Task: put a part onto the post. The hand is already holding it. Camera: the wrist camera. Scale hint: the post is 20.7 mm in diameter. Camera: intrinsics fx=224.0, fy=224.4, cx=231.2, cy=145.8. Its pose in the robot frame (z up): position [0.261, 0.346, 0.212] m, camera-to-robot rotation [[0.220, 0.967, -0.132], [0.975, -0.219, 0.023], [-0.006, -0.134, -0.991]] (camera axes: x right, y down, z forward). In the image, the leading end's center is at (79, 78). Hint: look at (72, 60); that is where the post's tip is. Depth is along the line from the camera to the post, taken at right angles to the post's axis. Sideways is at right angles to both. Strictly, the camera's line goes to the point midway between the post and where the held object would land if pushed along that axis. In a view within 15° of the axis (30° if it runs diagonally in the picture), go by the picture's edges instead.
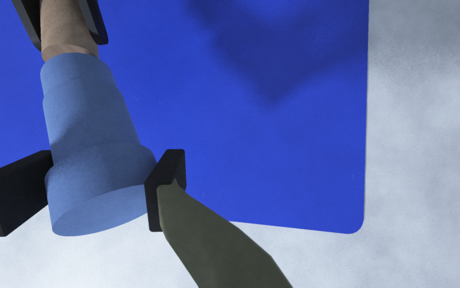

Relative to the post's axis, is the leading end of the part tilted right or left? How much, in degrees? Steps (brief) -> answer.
Leading end at (79, 78)
50 mm back along its center line: (108, 179)
If it were straight, that would be at (88, 195)
The difference has a component of 19.1 px right
At about 3.26 px/mm, that's 19.1 / 3.26 = 5.9 mm
Its rear end leans asin(5.9 / 50) = 7° that way, so its leading end points left
So: 7° left

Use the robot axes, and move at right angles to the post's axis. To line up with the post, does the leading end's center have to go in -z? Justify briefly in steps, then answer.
Move right ≈ -2.1 mm, along [0.05, 0.84, -0.55]
Move away from the camera ≈ 2.6 mm, along [0.07, -0.55, -0.83]
z: -2.1 × -0.55 + 2.6 × -0.83 = -1.0 mm
So: yes

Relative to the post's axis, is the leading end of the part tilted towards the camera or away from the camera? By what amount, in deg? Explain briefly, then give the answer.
If it were straight, the part would be seen about 58° from end-on
It's seen about 42° from end-on
Its rear end leans 58 - 42 = 16° towards the camera, so its leading end points away from the camera
So: 16° away

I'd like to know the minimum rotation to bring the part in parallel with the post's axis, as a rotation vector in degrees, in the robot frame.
[1, 10, -15]

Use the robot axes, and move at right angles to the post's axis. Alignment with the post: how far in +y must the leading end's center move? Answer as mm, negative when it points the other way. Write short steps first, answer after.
Move right ≈ -2.1 mm, along [0.05, 0.84, -0.55]
Move away from the camera ≈ 2.6 mm, along [0.07, -0.55, -0.83]
y: -2.1 × 0.84 + 2.6 × -0.55 = -3.2 mm
So: -3.2

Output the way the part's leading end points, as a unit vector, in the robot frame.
[-0.93, -0.26, -0.26]

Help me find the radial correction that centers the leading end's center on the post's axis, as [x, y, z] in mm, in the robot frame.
[0.1, -3.2, -1.0]
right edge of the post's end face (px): (99, 63)
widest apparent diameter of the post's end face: 59 px
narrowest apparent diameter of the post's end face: 28 px
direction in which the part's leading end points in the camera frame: [-0.46, -0.81, 0.38]
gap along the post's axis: 10.2 mm
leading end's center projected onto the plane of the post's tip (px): (77, 57)
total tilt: 18°
